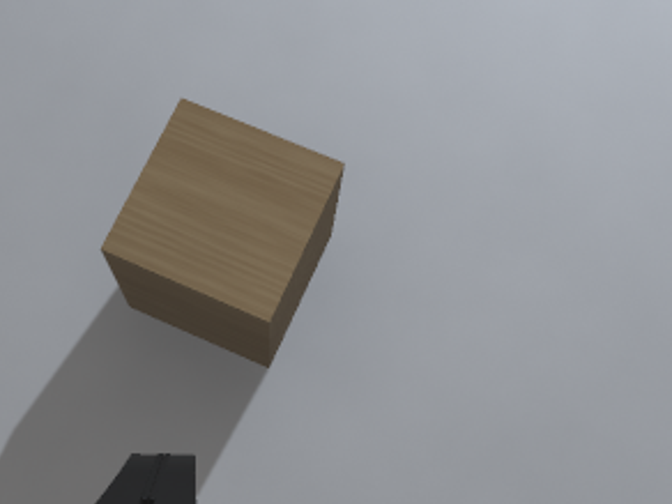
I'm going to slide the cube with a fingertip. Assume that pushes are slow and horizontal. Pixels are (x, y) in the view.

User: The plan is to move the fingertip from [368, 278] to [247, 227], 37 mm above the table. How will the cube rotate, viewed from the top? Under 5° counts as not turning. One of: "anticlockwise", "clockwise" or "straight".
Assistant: straight
